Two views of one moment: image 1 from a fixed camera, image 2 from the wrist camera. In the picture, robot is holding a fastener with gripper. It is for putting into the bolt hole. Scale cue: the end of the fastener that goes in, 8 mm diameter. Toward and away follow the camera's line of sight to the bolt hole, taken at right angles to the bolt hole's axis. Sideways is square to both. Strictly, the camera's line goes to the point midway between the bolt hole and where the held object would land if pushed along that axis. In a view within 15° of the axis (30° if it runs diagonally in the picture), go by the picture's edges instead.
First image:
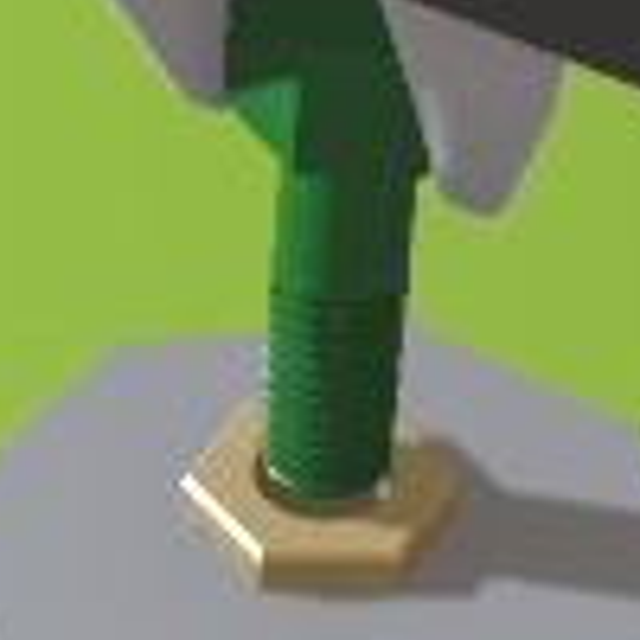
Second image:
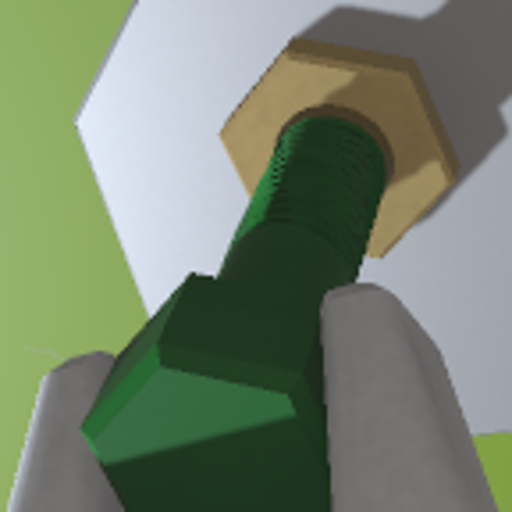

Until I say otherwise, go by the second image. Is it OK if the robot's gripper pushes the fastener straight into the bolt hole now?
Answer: Yes. It's lined up and straight, so push it straight in.
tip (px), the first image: (325, 457)
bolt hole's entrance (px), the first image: (323, 473)
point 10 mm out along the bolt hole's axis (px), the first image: (327, 339)
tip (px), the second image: (330, 167)
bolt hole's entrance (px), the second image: (333, 160)
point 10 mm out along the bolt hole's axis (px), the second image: (300, 234)
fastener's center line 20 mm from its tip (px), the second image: (268, 327)
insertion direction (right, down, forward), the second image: [0.26, -0.49, 0.83]
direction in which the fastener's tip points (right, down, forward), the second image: [0.22, -0.48, 0.85]
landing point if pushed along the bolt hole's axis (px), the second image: (334, 159)
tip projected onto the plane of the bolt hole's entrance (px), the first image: (325, 473)
